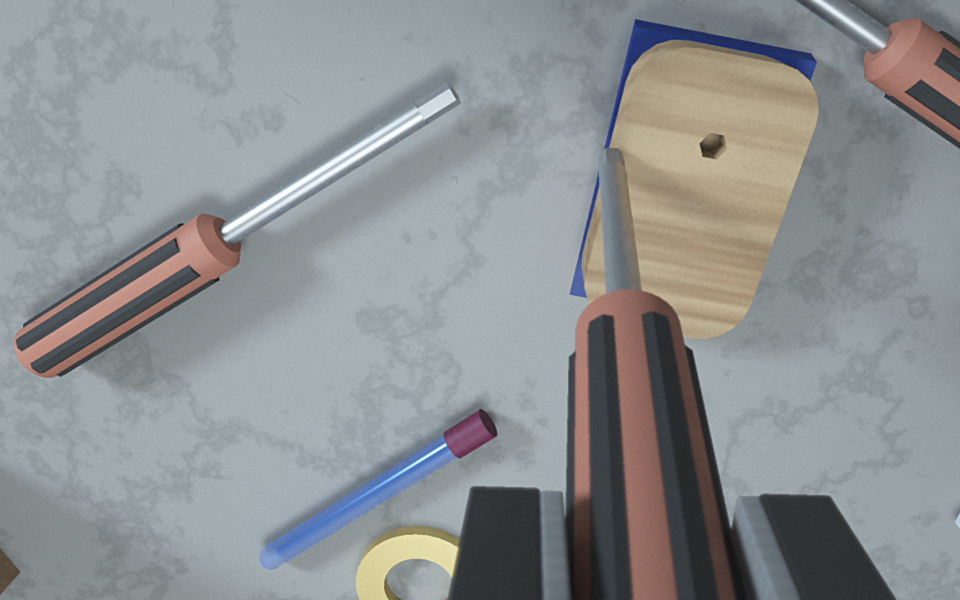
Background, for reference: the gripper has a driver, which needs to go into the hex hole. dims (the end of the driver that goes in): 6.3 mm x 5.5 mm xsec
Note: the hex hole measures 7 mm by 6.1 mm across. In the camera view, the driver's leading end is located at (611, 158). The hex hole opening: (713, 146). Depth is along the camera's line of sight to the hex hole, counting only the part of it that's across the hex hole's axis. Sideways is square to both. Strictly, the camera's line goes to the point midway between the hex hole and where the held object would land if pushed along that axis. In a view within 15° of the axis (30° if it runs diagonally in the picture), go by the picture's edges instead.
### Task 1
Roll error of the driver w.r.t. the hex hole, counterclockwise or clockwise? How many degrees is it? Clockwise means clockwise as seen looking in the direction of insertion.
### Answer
10° counterclockwise
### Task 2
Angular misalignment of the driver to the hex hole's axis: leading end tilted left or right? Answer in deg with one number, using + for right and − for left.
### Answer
6
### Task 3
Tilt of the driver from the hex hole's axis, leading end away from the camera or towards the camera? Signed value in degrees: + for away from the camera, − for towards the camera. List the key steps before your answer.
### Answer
Leading end at (611, 158)
50 mm back along its center line: (620, 254)
If it were straight, that would be at (634, 225)
The difference has a component of 18.9 px away from the camera
At about 4.96 px/mm, that's 18.9 / 4.96 = 3.8 mm
Its rear end leans asin(3.8 / 50) = 4° that way, so its leading end points towards the camera
Answer: -4
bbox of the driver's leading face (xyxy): [598, 147, 623, 168]
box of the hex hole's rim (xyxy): [699, 133, 726, 159]
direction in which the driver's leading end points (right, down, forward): [0.11, -0.52, 0.84]
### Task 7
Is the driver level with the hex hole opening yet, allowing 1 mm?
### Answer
yes
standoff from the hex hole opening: 0.5 mm
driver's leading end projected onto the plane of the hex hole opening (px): (611, 157)
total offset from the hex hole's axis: 24.5 mm
